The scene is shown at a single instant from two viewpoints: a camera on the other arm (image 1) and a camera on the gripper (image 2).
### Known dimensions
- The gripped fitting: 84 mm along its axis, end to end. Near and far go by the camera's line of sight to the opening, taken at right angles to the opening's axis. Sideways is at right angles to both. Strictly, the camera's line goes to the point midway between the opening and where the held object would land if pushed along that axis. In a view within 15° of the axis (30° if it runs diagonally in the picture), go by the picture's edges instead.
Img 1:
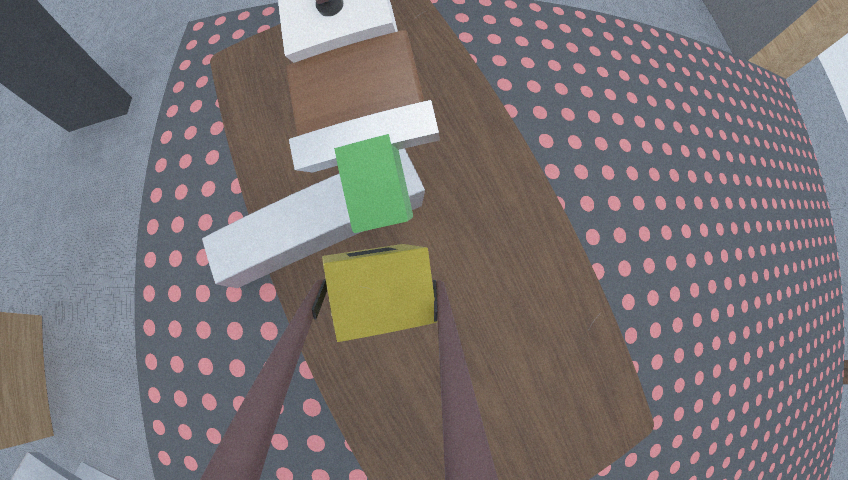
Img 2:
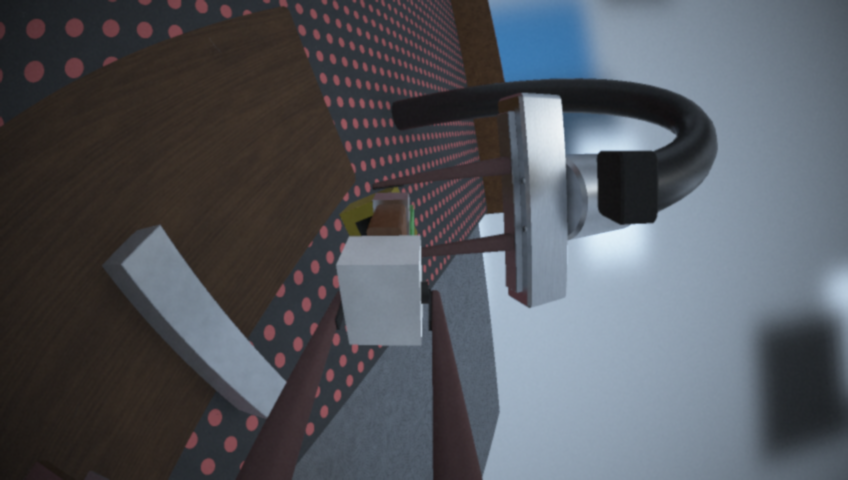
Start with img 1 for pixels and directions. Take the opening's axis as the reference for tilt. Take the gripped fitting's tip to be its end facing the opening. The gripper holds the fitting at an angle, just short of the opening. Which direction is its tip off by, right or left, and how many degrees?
Right, 5 degrees

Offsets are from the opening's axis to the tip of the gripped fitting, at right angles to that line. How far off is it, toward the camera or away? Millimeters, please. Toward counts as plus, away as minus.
+18.2 mm

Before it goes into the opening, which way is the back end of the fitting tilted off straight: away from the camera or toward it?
The back end is tilted 2° toward the camera.

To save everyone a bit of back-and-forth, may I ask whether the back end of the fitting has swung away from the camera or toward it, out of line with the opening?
Toward

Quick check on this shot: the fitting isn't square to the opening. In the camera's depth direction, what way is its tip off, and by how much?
Away from the camera, 2°

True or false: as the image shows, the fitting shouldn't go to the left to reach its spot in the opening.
False

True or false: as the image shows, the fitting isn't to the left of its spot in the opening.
True
